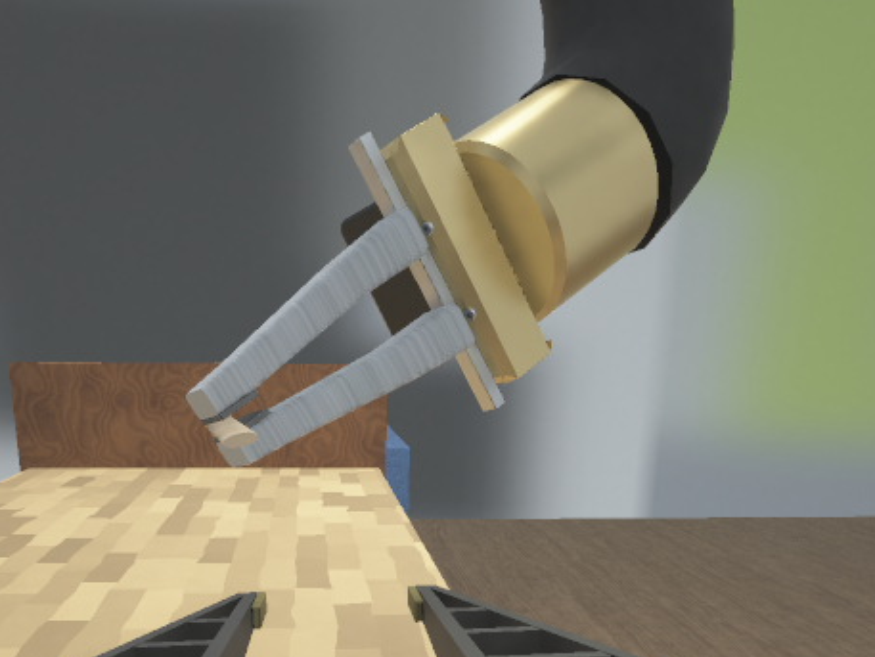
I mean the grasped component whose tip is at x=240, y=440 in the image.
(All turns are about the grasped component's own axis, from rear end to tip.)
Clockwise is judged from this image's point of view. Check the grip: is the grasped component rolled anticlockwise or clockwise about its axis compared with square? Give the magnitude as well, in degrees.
Clockwise, 19.2°

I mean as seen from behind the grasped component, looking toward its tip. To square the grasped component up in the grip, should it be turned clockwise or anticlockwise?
Clockwise

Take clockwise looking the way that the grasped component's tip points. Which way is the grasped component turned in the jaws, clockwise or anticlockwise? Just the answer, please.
Anticlockwise
